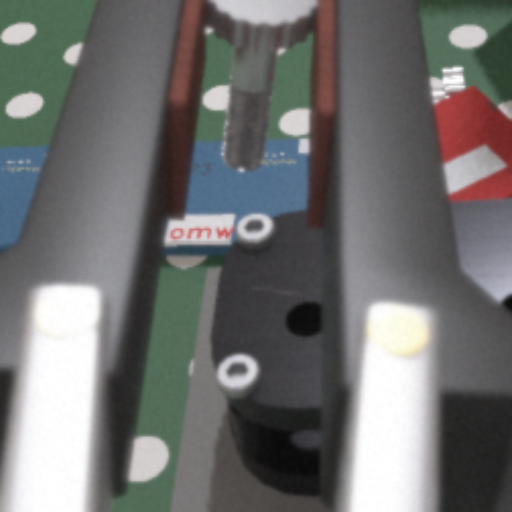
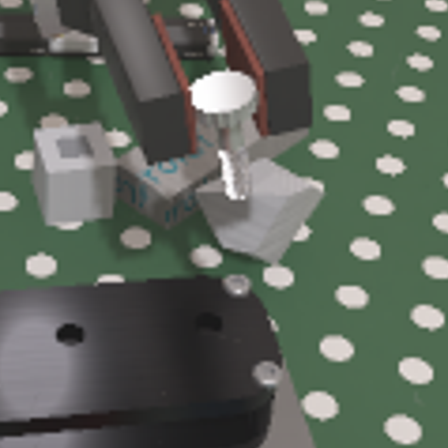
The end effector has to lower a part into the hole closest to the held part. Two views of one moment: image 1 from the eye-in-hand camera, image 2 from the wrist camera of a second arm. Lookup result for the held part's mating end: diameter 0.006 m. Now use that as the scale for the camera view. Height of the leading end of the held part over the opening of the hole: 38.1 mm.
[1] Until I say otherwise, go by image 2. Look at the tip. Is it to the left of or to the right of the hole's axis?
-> right
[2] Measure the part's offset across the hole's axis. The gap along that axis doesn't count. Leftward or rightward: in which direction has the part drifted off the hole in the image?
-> Rightward
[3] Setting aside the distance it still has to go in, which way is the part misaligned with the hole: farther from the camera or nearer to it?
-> Farther
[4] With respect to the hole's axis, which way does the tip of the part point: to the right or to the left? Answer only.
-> right
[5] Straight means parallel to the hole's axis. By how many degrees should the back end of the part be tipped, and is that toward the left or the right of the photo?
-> 13°, toward the right.
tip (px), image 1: (243, 157)
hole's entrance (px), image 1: (307, 319)
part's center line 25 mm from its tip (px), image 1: (259, 14)
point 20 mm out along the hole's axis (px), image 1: (290, 230)
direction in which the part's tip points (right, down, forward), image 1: [-0.13, 0.79, 0.60]
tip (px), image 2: (239, 191)
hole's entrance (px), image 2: (208, 323)
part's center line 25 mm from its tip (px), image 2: (224, 105)
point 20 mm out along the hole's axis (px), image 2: (216, 262)
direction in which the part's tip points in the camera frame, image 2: [0.18, 0.74, 0.65]
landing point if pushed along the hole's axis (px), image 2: (221, 311)
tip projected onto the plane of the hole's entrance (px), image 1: (280, 337)
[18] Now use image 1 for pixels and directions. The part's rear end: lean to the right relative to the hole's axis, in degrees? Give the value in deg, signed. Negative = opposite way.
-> 13
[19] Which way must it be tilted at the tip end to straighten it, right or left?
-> right
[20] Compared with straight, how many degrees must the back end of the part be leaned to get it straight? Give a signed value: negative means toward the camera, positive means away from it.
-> +3°
